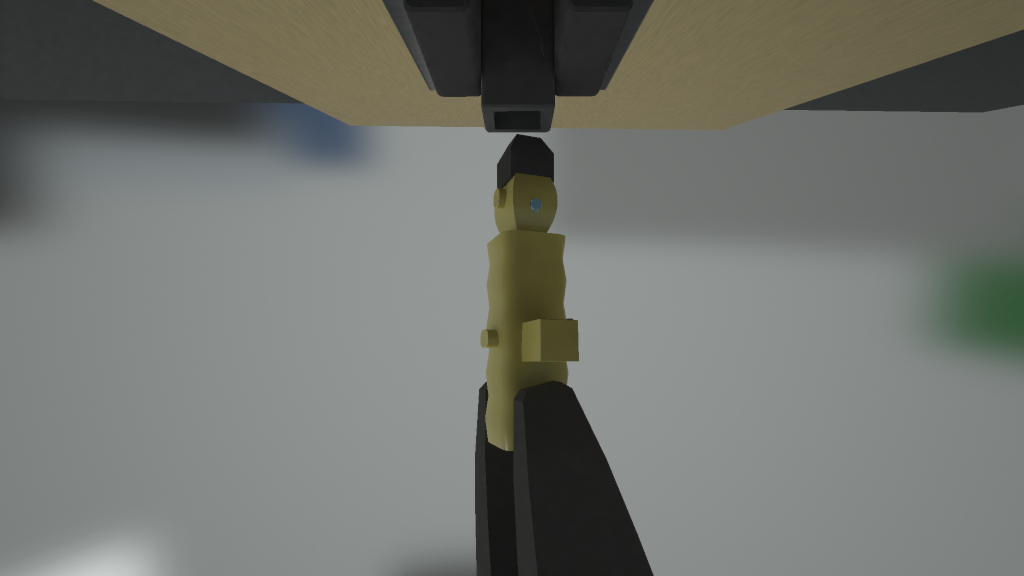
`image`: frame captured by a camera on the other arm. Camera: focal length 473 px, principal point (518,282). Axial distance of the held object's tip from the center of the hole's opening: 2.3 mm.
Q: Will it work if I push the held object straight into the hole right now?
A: No. Tilt the held object's back end 7 deg further from the camera, pivoting on its tip. Roll it 20 deg anticlockwise, as seen from its back end. Move the held object 1 mm to the left and 6 mm nearer to the camera. Then guide it straight in.

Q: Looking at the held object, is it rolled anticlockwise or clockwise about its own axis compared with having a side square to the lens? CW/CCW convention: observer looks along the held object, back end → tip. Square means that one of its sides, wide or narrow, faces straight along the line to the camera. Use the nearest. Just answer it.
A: Clockwise

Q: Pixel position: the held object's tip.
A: (524,141)

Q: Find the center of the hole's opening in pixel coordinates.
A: (518,120)

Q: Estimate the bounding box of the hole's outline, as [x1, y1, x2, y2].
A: [493, 111, 543, 129]

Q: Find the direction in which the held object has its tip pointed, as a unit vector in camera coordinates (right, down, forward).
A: [0.00, -0.99, 0.17]

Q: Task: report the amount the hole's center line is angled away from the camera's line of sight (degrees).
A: 69 deg

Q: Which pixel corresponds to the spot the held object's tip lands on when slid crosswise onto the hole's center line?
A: (518,132)

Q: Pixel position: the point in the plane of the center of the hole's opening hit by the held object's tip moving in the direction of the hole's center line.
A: (524,130)
